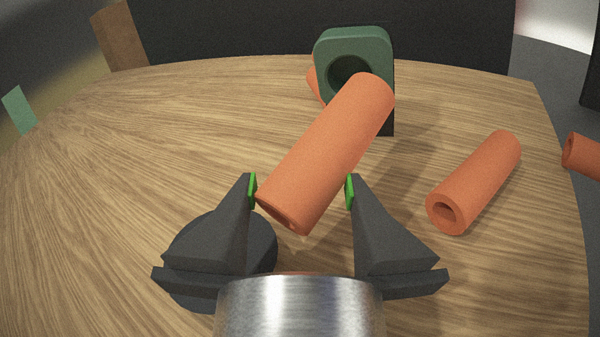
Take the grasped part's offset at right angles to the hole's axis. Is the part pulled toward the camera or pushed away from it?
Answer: pulled

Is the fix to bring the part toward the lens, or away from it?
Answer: Away from the lens, 2 mm.

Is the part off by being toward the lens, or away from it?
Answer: Toward the lens, 2 mm.

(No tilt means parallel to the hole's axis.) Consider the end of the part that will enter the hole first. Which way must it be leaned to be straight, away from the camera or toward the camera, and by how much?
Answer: Away from the camera, 19°

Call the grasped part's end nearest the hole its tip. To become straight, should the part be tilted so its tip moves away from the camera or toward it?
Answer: It should be tilted so its tip moves away from the camera.

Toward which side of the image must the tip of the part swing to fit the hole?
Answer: Left

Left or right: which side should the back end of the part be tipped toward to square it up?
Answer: Right

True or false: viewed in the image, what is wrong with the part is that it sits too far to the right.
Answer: True

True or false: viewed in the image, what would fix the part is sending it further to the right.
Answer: False

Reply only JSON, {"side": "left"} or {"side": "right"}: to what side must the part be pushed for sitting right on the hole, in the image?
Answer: {"side": "left"}
